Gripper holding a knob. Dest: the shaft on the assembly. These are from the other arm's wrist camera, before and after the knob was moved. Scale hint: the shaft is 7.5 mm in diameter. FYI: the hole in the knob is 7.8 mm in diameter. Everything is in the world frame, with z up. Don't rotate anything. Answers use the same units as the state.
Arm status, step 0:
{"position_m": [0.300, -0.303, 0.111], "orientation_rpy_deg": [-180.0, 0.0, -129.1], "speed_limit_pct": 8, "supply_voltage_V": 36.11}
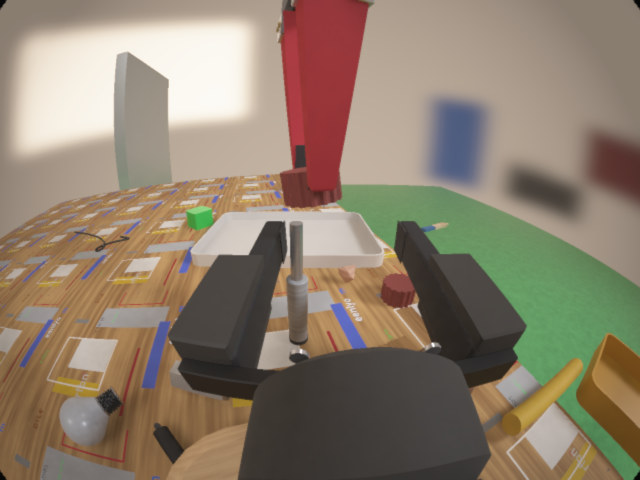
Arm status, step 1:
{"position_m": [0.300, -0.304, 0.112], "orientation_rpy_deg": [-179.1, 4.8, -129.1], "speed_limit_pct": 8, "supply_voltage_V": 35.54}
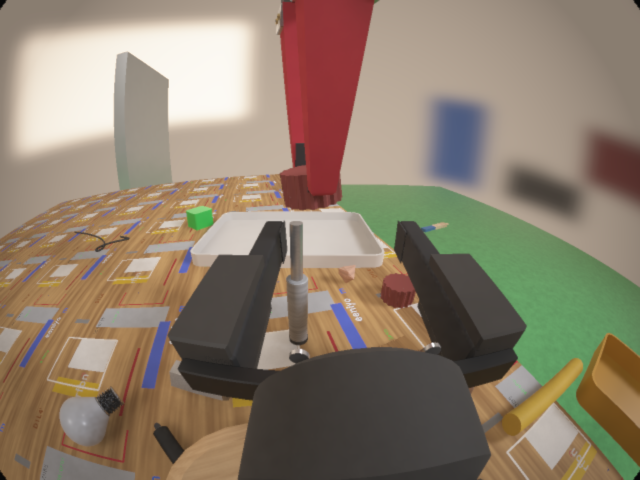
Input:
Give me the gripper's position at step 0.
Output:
[0.300, -0.303, 0.111]
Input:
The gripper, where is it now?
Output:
[0.300, -0.304, 0.112]
